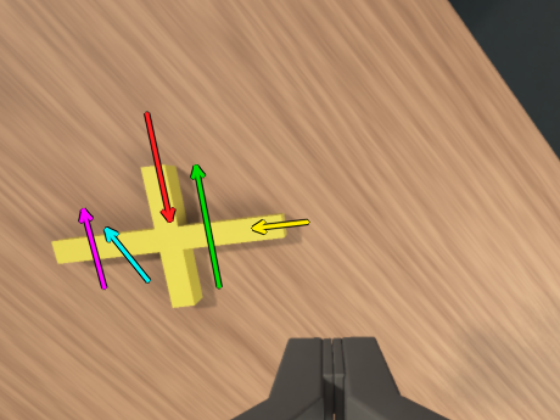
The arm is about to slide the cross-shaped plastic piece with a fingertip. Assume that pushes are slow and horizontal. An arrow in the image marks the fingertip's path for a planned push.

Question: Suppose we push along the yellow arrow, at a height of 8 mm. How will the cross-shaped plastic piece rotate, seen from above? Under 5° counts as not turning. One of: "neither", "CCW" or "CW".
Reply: neither
